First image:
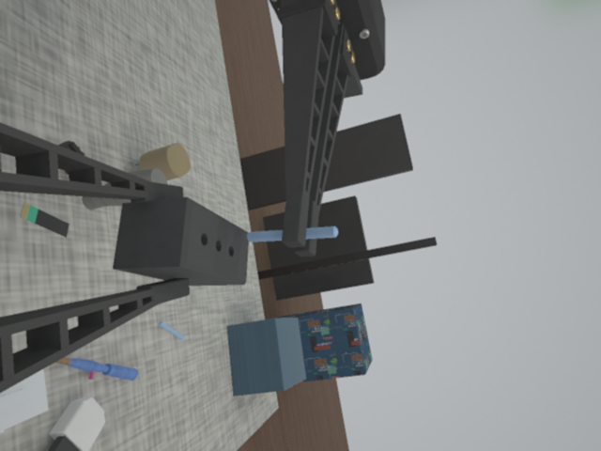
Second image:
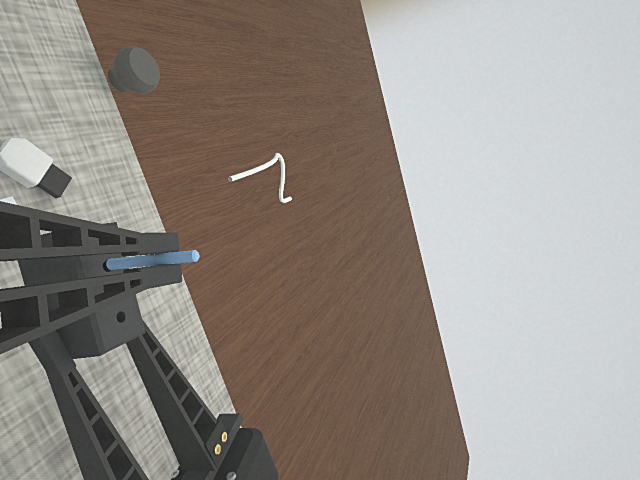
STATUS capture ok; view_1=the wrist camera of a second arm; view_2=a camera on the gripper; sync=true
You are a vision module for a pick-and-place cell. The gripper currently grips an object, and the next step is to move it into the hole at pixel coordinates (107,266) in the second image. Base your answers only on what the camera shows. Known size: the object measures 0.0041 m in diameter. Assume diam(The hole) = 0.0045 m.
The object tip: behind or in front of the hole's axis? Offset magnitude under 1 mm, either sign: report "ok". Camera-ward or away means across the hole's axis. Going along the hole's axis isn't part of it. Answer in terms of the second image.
In front

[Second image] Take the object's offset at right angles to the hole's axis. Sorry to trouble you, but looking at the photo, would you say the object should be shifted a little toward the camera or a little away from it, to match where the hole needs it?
away

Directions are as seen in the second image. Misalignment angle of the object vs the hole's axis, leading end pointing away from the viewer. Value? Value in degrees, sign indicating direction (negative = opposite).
-1

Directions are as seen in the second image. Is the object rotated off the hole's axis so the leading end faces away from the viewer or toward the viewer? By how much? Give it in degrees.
Toward, 1 degree

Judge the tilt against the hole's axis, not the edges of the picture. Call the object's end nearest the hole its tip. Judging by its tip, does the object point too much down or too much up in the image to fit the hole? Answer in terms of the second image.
up

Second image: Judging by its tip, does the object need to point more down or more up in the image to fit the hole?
down
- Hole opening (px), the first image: (231, 251)
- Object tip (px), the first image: (248, 237)
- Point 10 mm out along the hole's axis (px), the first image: (253, 250)
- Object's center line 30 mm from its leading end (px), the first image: (316, 233)
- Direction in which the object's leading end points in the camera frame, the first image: [-0.92, 0.06, 0.38]
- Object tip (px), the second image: (109, 264)
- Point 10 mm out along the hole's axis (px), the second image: (127, 262)
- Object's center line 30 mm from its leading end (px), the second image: (177, 257)
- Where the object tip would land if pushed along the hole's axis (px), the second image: (95, 267)
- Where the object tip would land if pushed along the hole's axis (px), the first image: (233, 238)

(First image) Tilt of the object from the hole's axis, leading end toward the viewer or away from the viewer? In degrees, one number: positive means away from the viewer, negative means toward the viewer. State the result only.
5
